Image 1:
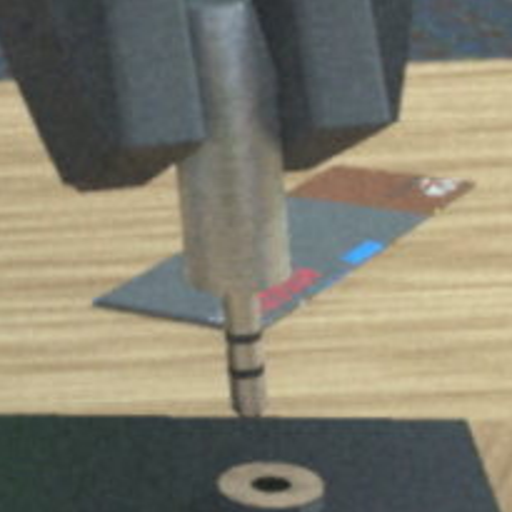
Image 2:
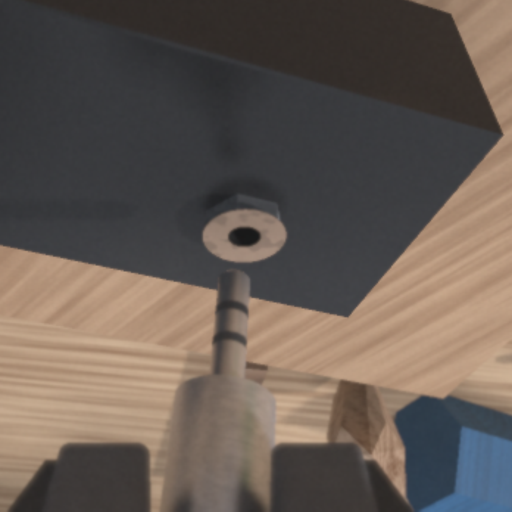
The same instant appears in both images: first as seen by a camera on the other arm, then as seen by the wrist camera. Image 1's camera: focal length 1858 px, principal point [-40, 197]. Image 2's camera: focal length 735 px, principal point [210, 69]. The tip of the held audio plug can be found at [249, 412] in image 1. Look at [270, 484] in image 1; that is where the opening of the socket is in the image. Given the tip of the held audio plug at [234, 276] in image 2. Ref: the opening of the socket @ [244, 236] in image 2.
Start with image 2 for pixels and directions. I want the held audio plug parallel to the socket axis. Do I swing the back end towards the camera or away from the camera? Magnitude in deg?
0°
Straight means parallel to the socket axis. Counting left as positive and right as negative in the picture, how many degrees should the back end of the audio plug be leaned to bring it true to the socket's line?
-5°
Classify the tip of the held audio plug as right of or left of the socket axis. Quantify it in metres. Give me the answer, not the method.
Left, 0.0013 m
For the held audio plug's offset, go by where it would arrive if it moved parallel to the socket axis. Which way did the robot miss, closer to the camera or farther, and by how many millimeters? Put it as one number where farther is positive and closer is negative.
-2.1 mm
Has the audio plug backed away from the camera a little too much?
No
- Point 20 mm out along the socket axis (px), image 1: [272, 287]
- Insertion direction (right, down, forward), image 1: [0.04, 0.96, 0.27]
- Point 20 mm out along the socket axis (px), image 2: [251, 401]
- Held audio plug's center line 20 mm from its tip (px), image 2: [219, 466]
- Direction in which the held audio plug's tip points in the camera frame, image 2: [0.09, -0.64, 0.77]
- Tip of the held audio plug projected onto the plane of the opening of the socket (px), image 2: [233, 225]
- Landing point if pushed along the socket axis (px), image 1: [249, 478]
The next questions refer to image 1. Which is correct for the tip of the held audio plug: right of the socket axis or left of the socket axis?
Left
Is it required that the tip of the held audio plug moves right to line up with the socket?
Yes
